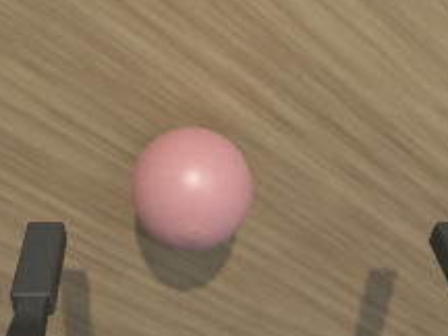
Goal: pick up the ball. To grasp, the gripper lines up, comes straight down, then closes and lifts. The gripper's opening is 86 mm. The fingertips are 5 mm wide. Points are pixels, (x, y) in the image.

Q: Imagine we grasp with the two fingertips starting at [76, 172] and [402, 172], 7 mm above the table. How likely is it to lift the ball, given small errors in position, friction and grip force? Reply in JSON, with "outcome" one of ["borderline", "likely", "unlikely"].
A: {"outcome": "likely"}
